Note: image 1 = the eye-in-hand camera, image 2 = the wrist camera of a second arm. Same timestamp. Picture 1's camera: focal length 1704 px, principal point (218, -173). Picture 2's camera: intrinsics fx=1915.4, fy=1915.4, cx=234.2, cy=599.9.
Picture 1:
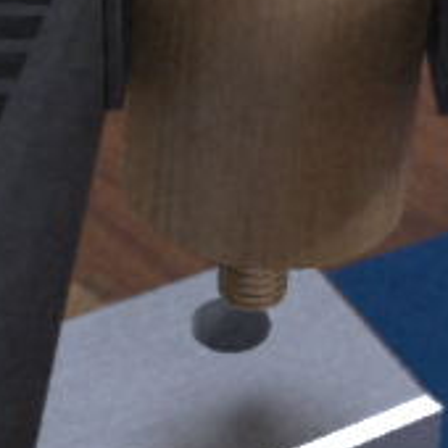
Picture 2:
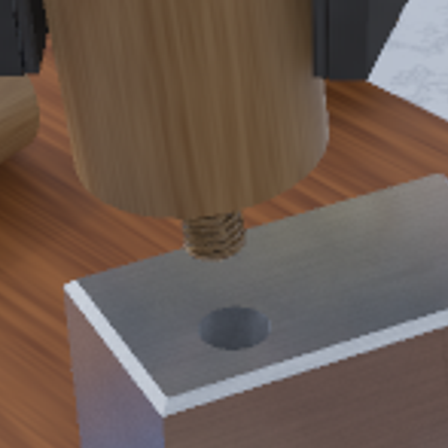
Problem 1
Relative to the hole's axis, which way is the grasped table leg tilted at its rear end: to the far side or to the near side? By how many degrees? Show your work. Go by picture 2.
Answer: If it were straight, the grasped table leg would be seen about 57° from end-on
It's seen about 55° from end-on
Its rear end leans 57 - 55 = 2° to the near side, so its tip points to the far side
Final answer: 2° to the near side

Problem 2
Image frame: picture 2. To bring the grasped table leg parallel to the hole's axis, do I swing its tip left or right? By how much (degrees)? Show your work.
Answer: Tip at (215, 243)
30 mm back along its center line: (184, 27)
If it were straight, that would be at (204, 19)
The difference has a component of 20.8 px left
At about 8.74 px/mm, that's 20.8 / 8.74 = 2.4 mm
Its rear end leans asin(2.4 / 30) = 5° that way, so its tip points right
Final answer: 5° left

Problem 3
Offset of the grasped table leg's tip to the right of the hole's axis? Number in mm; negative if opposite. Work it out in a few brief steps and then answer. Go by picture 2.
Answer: Tip at (215, 243), hole at (234, 328)
Gap along the axis ≈ 9.4 mm
Pushed straight in, it lands at (218, 306)
Its miss has a component of 15.0 px left
Scale that way ≈ 7.83 px/mm
Offset = 15.0 / 7.83 = 1.9 mm
Final answer: -1.9

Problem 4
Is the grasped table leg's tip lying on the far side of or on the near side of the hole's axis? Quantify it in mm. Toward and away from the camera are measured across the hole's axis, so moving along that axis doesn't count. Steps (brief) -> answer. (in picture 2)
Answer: Picture 2: tip at (215, 243), hole at (234, 328)
Picture 1: tip at (251, 289), hole at (230, 324)
Let g be the gap along the axis, d the offset away from picture 2's camera, and s the offset to the right in picture 2
s ≈ -1.9 mm
In picture 2 it looks 10.5 mm out along the axis: 0.82 g + 0.57 d = 10.5
In picture 1 it looks 3.7 mm out along the axis: 0.74 g - 0.67 d - 0.05 s = 3.7
Solving: g = 9.4 mm, d = 5.0 mm
Final answer: 5.0 mm to the far side
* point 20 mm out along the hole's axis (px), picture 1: (231, 184)
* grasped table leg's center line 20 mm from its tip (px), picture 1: (267, 137)
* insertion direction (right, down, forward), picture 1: [0.00, 0.90, 0.43]
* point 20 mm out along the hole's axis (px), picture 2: (228, 190)
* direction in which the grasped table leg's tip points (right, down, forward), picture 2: [0.11, 0.69, 0.71]
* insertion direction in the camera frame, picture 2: [0.03, 0.73, 0.68]
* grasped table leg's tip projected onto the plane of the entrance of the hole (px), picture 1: (250, 354)
